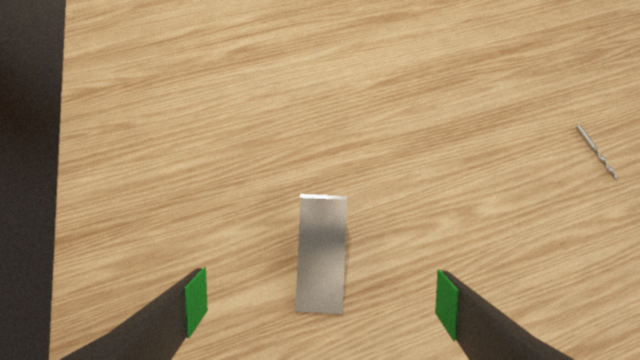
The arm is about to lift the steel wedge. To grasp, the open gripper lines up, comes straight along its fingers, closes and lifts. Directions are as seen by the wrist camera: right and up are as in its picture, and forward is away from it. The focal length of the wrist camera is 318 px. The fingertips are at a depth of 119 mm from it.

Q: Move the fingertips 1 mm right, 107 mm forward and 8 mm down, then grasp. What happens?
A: It's held firmly, and lifts cleanly.

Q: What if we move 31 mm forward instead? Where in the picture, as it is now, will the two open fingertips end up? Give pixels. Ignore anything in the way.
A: [230, 266] and [411, 268]

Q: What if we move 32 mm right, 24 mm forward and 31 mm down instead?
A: [296, 338] and [487, 340]

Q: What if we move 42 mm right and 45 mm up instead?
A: [319, 170] and [548, 171]

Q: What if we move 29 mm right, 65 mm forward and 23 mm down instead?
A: [296, 289] and [444, 290]
